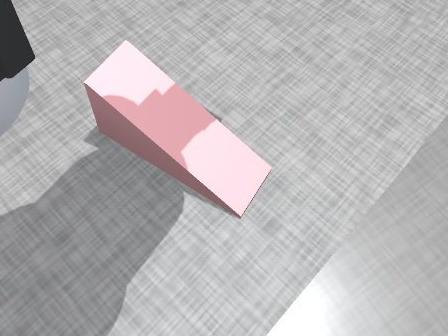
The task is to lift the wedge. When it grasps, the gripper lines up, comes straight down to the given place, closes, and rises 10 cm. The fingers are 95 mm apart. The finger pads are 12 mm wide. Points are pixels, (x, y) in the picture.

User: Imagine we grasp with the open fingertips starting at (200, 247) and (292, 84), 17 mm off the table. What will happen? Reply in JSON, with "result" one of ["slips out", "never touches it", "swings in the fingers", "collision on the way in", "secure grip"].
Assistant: {"result": "never touches it"}
